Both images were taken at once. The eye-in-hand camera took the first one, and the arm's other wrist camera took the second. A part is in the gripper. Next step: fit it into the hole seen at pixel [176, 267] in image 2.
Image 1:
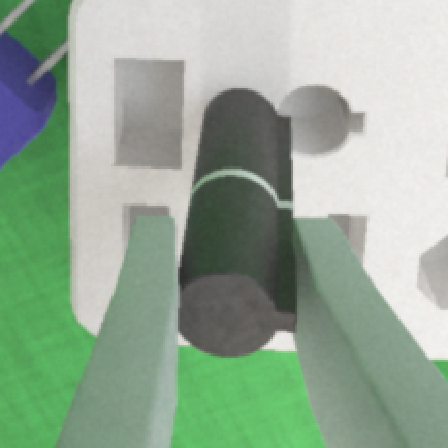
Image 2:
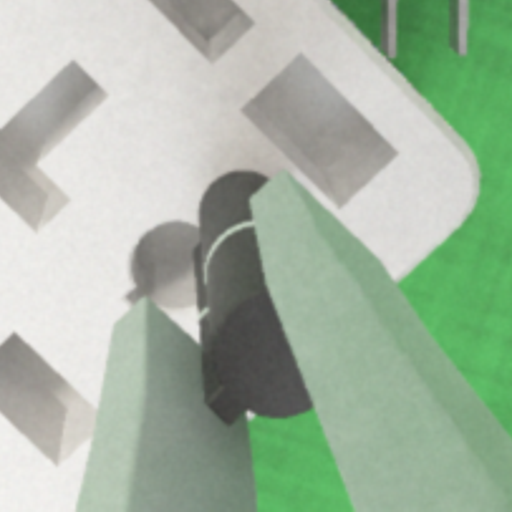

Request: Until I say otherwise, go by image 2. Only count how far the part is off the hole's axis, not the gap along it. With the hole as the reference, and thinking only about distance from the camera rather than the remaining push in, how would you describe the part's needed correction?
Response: Further from the camera
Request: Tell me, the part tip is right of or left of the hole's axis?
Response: right
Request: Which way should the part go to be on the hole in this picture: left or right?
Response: left
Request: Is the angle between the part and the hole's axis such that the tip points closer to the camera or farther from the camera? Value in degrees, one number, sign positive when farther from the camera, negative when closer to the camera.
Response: 5.8
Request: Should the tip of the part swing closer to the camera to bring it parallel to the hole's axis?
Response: yes
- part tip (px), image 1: (240, 120)
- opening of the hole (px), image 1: (314, 121)
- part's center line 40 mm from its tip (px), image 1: (228, 269)
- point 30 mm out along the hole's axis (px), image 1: (337, 211)
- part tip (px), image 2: (242, 214)
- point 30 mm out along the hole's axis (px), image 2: (180, 374)
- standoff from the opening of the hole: 1.8 mm
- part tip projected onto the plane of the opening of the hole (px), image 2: (241, 209)
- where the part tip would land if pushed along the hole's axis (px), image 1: (240, 116)
